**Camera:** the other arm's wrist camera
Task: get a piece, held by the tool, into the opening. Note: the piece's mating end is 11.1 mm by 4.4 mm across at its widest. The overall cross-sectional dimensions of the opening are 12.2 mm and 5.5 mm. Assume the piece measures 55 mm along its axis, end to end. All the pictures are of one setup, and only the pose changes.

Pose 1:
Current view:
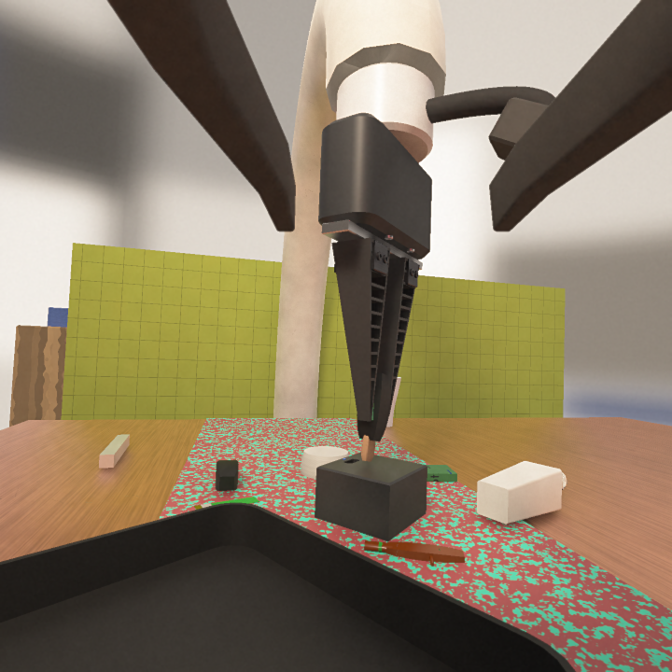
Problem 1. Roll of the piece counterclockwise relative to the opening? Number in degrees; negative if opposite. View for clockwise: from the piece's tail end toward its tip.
3

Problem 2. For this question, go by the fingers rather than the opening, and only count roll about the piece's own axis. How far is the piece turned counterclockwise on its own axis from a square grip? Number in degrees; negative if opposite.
0

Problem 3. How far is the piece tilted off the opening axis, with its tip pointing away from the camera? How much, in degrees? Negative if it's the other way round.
-12
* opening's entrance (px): (352, 461)
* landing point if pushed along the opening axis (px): (366, 464)
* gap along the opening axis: 2.1 mm

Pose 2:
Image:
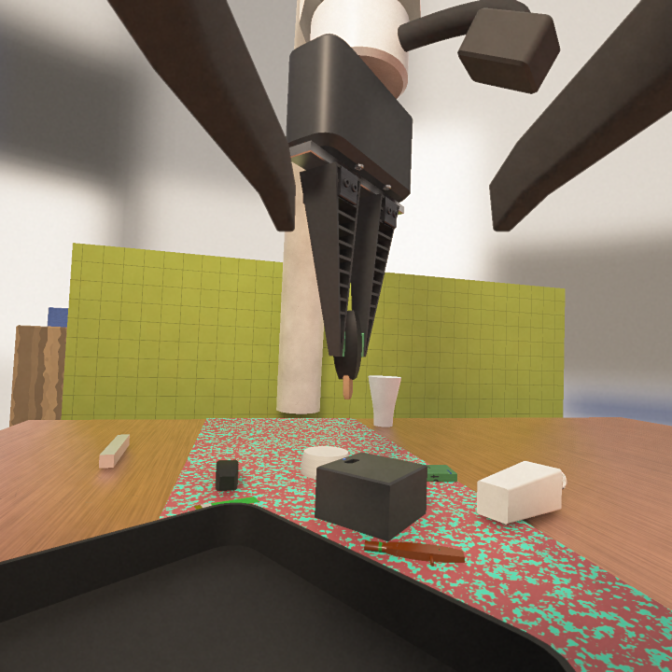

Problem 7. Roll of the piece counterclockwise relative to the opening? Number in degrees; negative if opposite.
21

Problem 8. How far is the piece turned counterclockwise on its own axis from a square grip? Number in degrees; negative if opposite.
21

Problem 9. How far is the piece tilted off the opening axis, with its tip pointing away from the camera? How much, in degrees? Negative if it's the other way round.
4
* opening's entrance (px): (352, 461)
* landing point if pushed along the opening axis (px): (345, 463)
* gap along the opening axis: 40.1 mm

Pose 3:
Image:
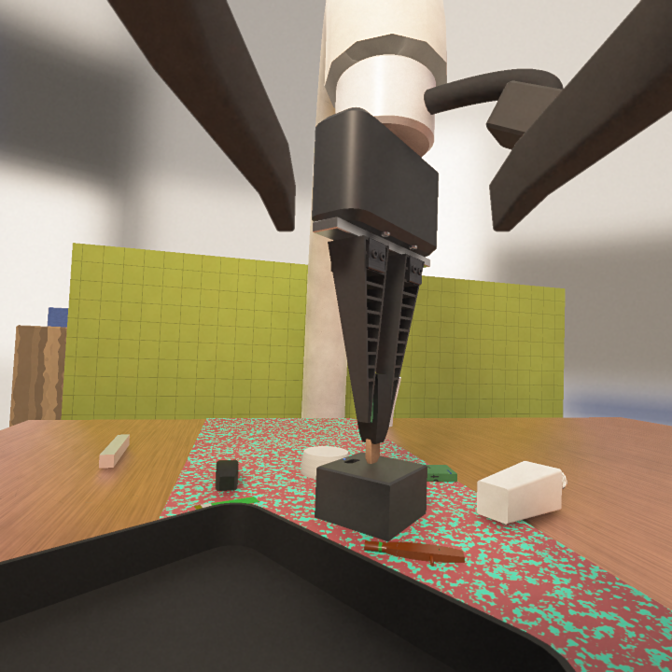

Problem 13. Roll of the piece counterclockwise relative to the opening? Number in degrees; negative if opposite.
-3

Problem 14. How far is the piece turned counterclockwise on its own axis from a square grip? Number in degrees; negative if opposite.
0

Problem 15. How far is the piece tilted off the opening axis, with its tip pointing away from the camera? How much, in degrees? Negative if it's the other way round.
0
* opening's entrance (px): (352, 461)
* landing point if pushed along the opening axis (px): (372, 464)
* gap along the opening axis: 1.3 mm

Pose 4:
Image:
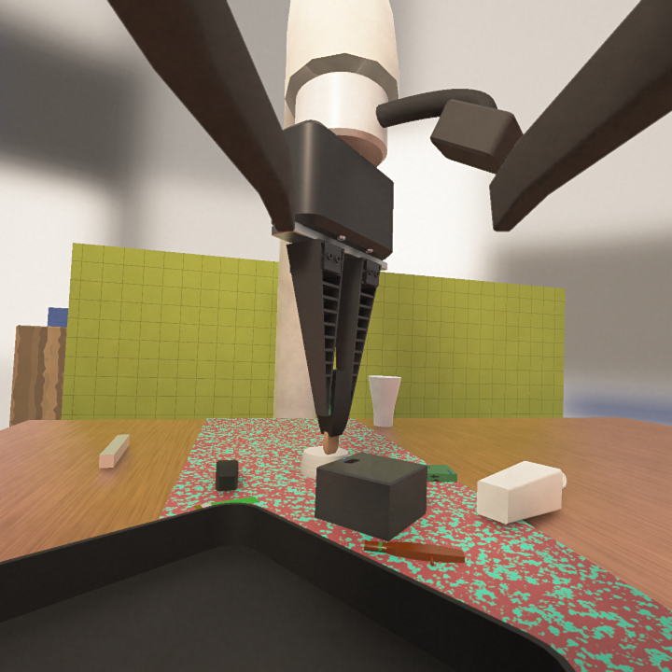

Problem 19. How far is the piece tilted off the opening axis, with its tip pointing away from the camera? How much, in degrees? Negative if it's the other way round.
4
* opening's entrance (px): (352, 461)
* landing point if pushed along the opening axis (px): (330, 456)
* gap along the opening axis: 2.2 mm

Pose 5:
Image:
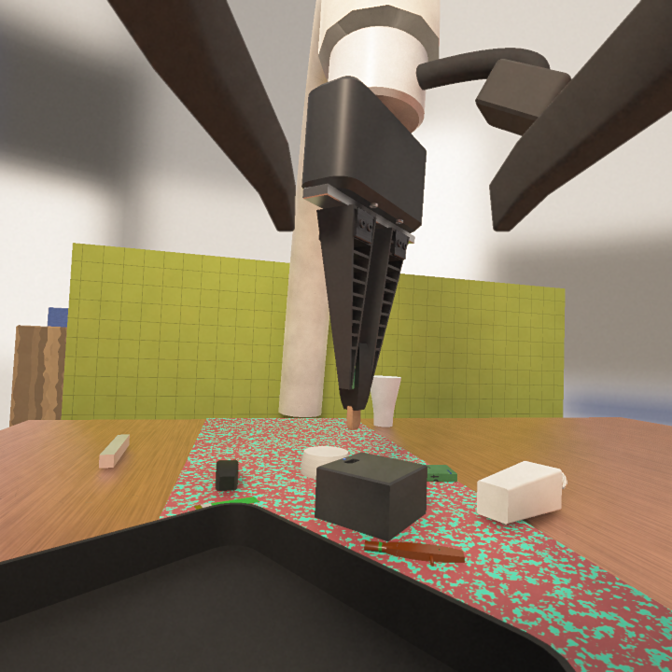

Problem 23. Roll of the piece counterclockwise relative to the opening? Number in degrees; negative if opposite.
0

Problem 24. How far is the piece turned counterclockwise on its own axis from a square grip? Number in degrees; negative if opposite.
0

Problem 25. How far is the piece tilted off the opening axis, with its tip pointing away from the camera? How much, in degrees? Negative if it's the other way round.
0
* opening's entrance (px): (352, 461)
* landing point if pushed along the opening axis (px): (352, 461)
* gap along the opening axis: 20.2 mm

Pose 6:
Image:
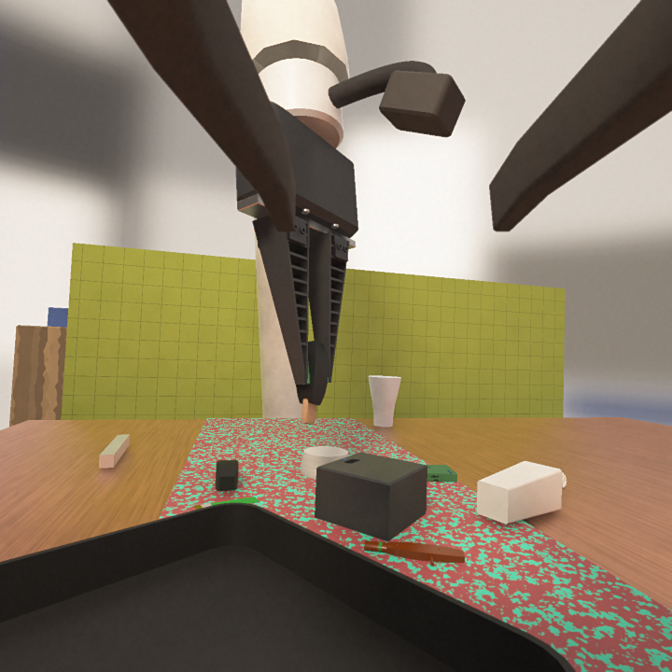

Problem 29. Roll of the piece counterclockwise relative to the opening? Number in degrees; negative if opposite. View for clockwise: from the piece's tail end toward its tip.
1

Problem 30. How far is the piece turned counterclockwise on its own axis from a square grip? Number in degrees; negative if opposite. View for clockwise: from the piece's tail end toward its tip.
1

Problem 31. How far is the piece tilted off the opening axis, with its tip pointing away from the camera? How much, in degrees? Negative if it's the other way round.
-18
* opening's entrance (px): (352, 461)
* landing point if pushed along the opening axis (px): (307, 458)
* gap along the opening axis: 22.2 mm

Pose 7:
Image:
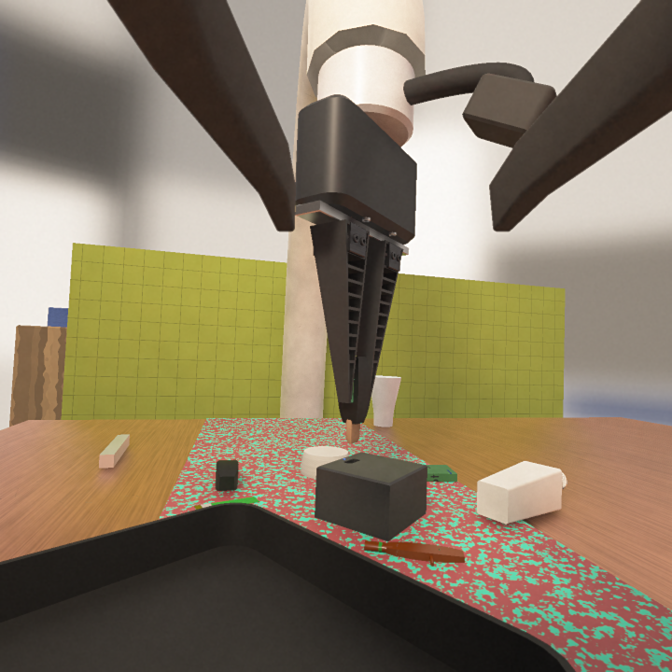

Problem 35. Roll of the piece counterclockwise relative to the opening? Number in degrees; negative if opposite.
0

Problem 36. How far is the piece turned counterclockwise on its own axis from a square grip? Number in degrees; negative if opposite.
0

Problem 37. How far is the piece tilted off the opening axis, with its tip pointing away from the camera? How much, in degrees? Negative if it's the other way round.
0
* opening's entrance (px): (352, 461)
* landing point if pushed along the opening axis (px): (352, 461)
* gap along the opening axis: 11.7 mm

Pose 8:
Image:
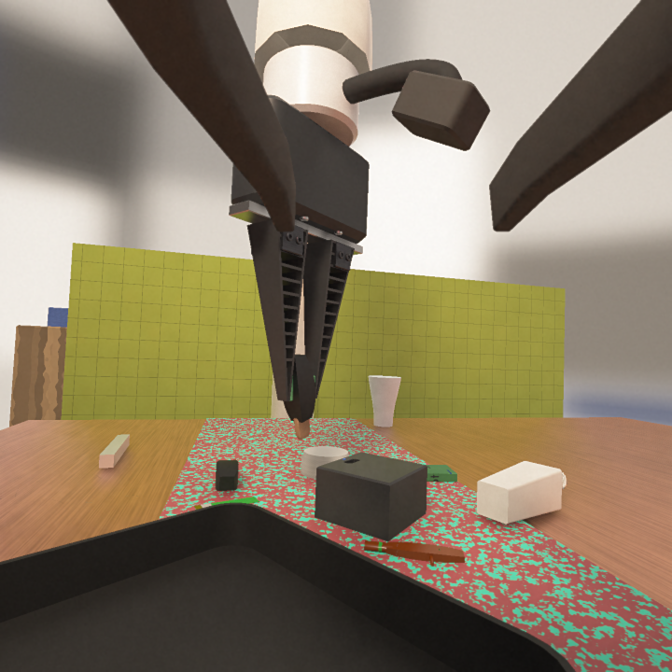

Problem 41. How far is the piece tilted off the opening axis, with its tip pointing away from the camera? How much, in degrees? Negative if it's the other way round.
11
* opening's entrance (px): (352, 461)
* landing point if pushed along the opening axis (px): (302, 455)
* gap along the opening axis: 12.0 mm
